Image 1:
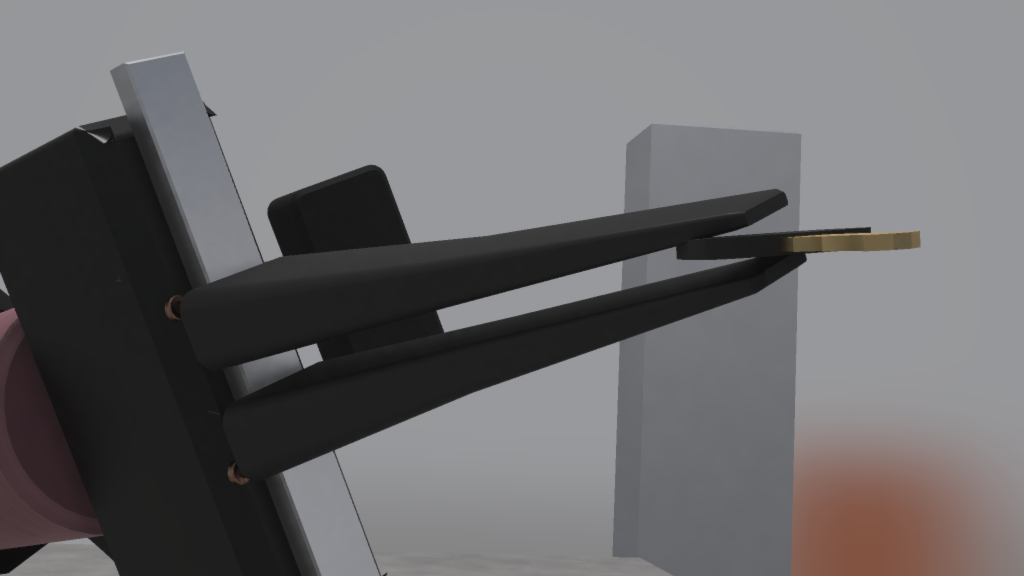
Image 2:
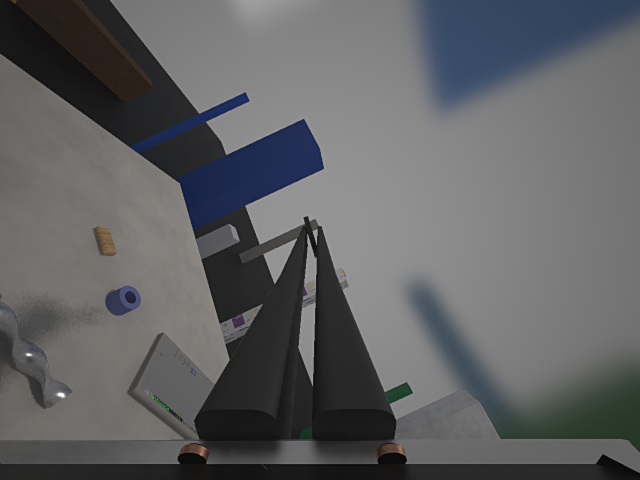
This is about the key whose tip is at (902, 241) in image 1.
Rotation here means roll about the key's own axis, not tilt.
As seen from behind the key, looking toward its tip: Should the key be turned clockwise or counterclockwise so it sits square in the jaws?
Clockwise
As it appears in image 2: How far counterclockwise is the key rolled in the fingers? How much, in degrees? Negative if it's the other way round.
16
